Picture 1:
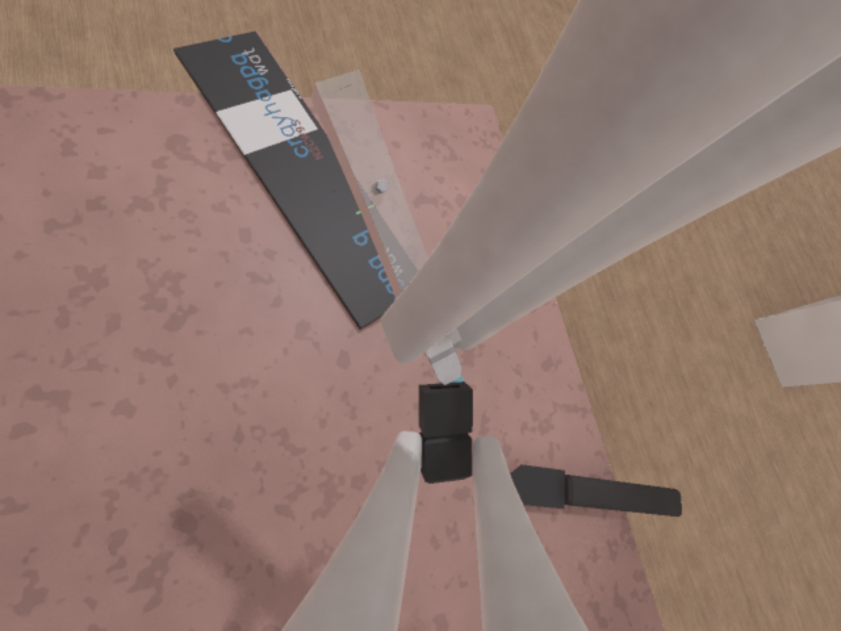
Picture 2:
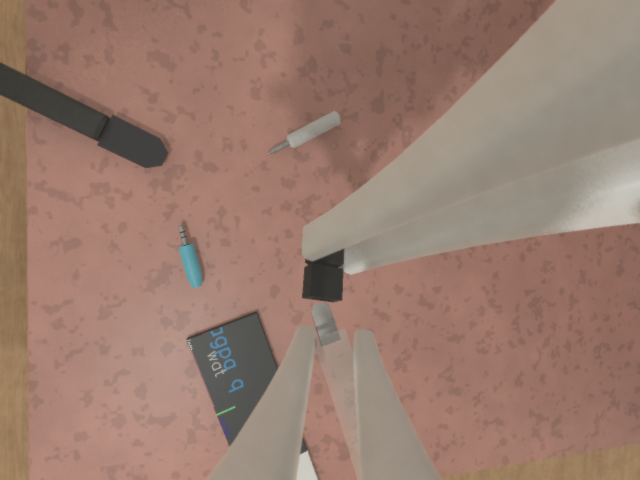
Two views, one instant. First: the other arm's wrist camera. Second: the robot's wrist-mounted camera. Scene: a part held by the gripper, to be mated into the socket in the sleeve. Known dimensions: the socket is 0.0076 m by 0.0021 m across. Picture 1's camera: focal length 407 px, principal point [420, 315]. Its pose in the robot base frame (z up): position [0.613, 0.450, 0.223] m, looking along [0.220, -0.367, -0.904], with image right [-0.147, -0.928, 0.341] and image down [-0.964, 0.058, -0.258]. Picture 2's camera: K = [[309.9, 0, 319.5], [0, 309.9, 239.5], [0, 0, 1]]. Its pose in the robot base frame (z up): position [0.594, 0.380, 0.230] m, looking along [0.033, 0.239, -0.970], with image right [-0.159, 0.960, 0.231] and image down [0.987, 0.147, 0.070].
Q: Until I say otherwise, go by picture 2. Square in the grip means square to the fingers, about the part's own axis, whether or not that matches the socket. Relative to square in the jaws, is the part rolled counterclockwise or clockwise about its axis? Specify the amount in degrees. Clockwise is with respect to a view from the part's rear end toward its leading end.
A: clockwise, 21.7°

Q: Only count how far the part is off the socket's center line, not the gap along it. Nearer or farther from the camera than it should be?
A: nearer

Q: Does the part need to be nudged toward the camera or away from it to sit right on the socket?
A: Away from it

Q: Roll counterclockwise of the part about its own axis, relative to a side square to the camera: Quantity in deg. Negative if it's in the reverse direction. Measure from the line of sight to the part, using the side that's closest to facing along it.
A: -19.1

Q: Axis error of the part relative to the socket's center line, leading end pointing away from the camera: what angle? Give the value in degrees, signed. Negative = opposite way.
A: -5.5

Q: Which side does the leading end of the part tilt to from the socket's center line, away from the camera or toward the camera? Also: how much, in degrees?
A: toward, 5.5°

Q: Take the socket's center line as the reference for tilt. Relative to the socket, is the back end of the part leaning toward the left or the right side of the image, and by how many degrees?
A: Toward the right side, 21.9 degrees
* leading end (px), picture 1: [452, 380]
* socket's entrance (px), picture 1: [445, 386]
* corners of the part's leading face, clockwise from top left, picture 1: [443, 384], [459, 375], [460, 376], [444, 385]
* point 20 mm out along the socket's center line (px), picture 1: [445, 306]
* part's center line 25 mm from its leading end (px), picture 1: [414, 287]
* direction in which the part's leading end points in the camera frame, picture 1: [0.36, 0.89, 0.28]
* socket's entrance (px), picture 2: [322, 299]
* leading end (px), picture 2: [318, 304]
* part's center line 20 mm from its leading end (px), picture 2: [338, 365]
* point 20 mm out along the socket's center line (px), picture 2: [318, 363]
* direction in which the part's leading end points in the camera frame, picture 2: [-0.32, -0.92, 0.23]
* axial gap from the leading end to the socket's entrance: 1.8 mm
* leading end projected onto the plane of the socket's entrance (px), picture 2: [318, 298]
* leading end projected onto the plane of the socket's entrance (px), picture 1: [452, 387]
